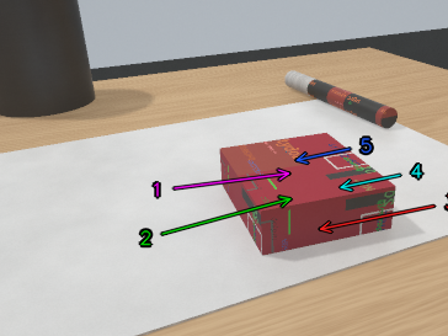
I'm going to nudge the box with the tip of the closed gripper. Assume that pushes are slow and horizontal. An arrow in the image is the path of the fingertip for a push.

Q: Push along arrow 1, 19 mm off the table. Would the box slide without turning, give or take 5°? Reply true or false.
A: true
